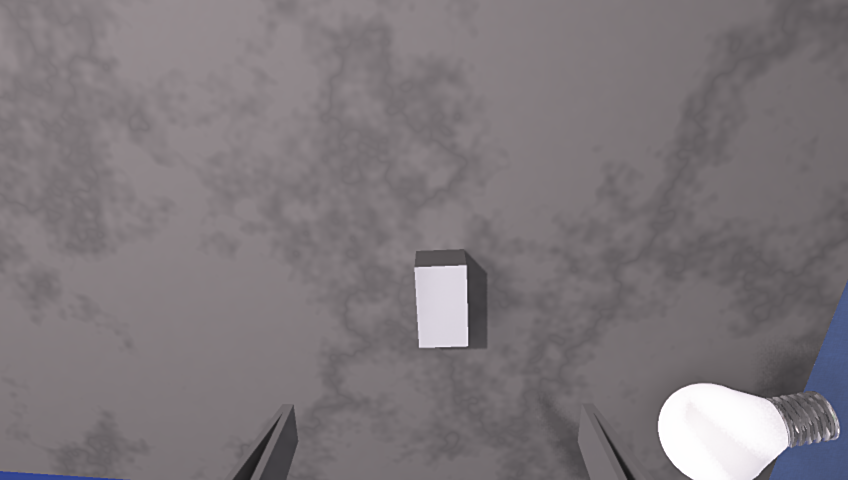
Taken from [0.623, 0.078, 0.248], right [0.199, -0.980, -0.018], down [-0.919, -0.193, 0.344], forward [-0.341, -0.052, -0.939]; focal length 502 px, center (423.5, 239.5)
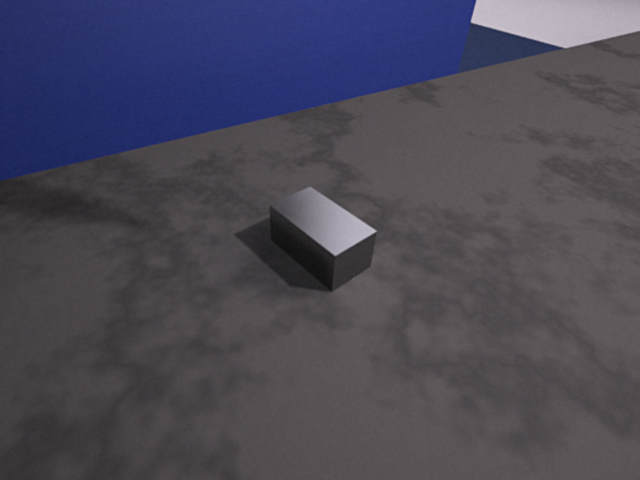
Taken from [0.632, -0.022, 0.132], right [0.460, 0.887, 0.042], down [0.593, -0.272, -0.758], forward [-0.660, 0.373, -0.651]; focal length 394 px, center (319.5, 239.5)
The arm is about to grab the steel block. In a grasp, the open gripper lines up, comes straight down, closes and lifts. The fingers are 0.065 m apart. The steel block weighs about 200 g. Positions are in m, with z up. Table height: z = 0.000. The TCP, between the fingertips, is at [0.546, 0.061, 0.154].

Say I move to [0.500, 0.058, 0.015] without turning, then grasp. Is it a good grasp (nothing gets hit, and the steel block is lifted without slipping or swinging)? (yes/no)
yes

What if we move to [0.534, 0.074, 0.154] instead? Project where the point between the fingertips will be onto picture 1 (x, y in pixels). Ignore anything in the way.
[370, 452]

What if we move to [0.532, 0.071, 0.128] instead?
[391, 393]

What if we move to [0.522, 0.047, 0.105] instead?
[461, 387]

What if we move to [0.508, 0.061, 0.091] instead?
[414, 387]
